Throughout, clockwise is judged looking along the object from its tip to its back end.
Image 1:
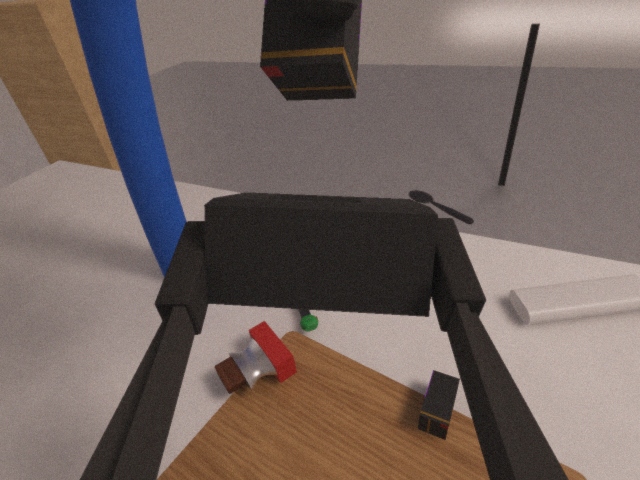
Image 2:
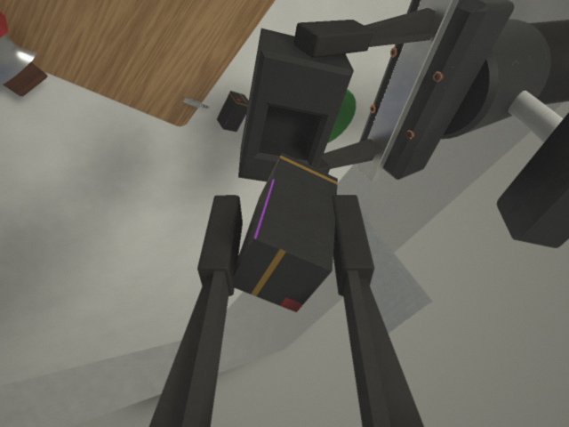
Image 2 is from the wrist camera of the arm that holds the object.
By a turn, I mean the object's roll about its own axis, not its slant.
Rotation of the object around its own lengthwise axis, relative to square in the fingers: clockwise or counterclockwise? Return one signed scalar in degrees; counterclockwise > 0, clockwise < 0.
24.0

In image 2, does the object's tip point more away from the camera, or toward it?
away
